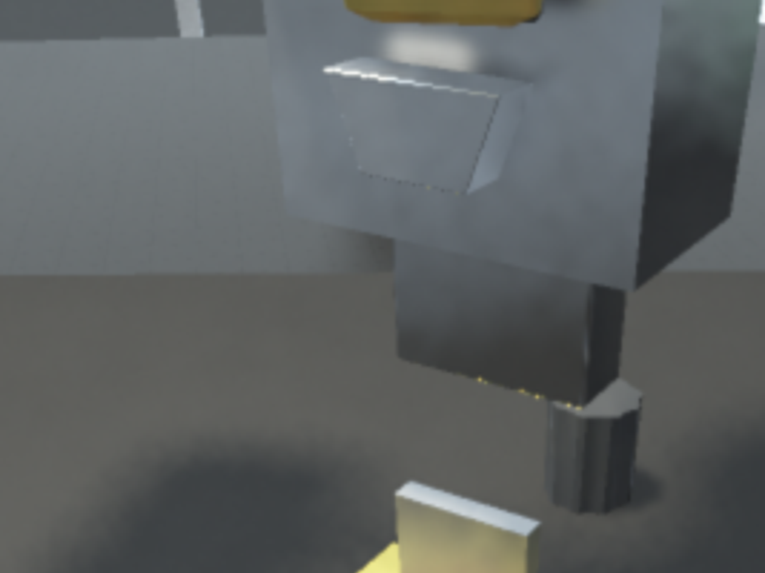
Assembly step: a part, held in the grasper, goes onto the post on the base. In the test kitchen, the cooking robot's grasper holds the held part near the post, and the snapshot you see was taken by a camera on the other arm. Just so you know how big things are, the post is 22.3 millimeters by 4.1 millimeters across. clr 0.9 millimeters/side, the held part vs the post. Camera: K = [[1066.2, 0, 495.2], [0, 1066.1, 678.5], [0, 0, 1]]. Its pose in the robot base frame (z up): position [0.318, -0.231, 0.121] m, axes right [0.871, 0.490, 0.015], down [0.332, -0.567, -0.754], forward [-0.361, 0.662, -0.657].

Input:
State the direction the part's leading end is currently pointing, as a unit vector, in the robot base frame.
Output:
[0.00, 0.00, -1.00]
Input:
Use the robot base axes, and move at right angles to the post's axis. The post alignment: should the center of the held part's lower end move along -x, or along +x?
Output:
-x
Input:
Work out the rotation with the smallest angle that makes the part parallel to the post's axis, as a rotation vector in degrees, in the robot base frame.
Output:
[0, 0, 0]
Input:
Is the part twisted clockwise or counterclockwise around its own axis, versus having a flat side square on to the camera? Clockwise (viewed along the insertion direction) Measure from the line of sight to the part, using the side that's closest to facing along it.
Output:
Clockwise
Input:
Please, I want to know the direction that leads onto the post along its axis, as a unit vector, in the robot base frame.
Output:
[0.00, 0.00, -1.00]
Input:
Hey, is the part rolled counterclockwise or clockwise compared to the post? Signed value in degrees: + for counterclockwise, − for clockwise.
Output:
-0.7
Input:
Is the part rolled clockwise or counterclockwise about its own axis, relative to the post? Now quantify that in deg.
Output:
Clockwise, 0.7 deg
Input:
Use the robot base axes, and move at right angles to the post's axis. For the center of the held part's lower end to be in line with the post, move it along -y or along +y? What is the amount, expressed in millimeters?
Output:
-y, 6.8 mm
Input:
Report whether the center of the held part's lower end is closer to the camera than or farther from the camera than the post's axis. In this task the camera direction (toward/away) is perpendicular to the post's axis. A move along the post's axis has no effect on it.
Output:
Farther
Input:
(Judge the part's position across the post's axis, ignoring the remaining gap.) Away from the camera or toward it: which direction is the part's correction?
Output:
Toward the camera.
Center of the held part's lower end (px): (506, 368)
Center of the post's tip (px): (466, 507)
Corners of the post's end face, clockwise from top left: (395, 493), (410, 481), (540, 522), (526, 535)
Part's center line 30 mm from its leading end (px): (511, 131)
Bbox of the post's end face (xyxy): [395, 481, 540, 535]
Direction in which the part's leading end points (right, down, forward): [-0.01, 0.75, 0.66]
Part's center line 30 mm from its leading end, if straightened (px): (511, 131)
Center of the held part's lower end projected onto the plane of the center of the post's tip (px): (503, 491)
